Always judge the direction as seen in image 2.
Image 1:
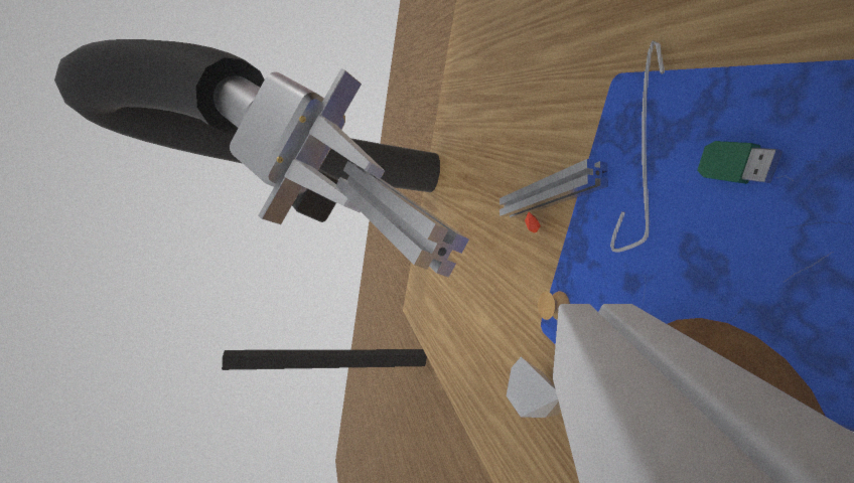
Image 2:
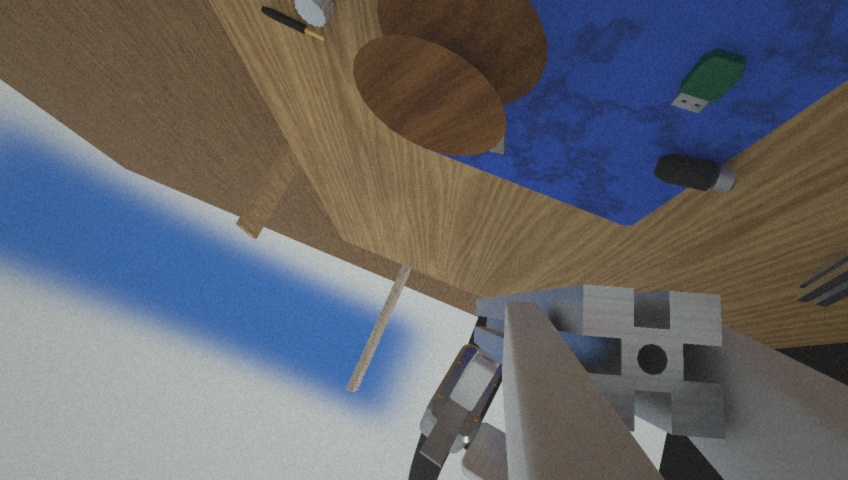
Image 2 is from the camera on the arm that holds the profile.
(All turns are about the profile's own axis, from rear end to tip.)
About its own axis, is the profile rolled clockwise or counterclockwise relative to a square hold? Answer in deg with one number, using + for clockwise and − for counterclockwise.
4

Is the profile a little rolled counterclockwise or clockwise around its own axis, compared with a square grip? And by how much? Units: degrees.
Clockwise, 4°
